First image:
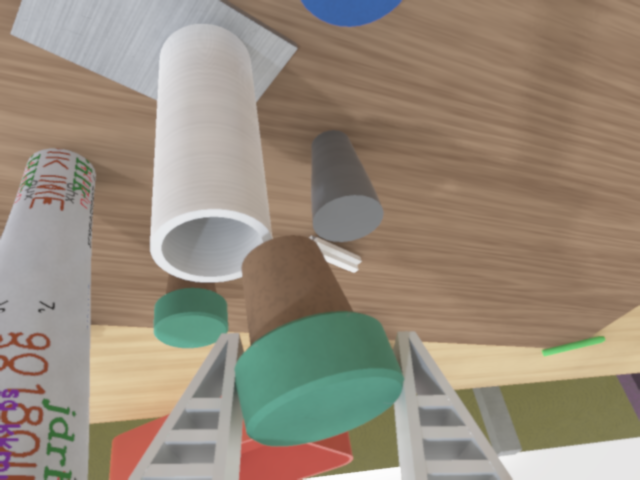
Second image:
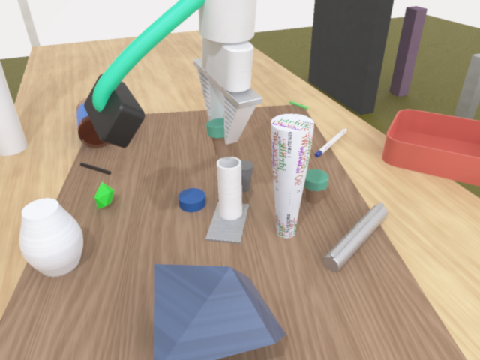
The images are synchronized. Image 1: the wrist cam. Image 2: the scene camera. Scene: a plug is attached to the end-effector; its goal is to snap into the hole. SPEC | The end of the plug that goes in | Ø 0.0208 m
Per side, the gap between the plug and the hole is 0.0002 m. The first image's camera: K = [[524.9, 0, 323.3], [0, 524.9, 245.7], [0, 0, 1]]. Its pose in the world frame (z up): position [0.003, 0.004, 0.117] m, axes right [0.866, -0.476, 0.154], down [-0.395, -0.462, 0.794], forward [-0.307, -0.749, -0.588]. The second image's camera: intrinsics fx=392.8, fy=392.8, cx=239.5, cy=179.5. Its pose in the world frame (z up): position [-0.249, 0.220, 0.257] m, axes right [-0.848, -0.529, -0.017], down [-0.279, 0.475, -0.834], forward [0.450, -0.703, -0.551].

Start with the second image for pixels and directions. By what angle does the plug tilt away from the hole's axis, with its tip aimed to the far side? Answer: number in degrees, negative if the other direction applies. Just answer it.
-7
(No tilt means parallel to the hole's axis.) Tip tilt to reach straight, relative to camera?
7° away from the camera.
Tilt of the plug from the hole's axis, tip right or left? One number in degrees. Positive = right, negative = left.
4
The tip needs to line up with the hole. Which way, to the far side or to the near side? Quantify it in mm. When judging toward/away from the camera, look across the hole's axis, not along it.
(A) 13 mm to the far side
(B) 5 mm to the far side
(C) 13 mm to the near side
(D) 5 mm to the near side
C
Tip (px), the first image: (281, 261)
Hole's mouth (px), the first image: (213, 249)
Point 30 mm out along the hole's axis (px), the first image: (218, 382)
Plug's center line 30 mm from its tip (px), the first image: (322, 393)
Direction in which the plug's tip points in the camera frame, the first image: [-0.29, -0.77, 0.57]
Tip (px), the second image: (223, 152)
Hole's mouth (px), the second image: (228, 162)
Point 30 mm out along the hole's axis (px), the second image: (227, 136)
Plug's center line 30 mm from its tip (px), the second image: (220, 125)
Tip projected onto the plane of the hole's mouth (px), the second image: (223, 156)
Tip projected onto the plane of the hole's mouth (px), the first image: (279, 244)
